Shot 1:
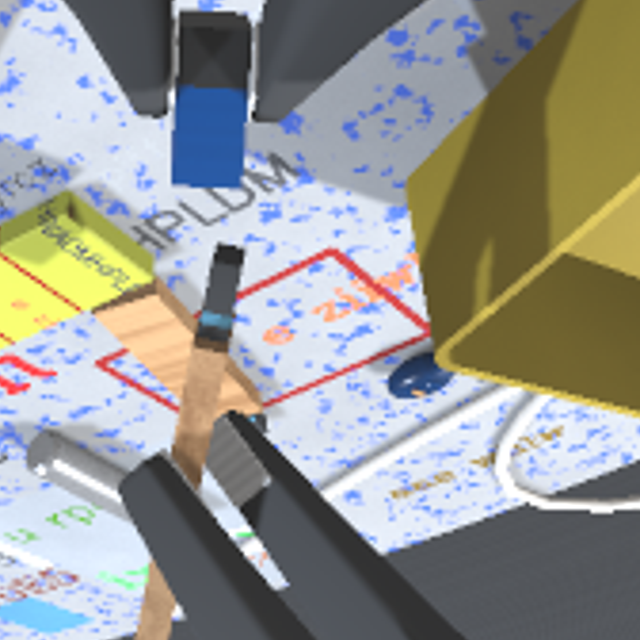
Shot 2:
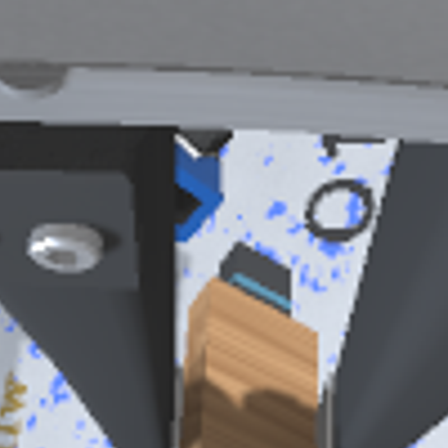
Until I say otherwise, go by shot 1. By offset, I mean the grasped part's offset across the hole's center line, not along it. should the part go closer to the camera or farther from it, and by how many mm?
closer to the camera, 13 mm

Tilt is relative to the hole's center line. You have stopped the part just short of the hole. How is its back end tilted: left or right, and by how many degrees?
Left, 7°

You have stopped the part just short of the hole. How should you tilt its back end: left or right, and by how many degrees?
Right, 7°

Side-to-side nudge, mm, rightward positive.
-5 mm

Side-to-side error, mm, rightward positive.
5 mm

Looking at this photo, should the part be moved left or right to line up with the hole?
It should be moved left.
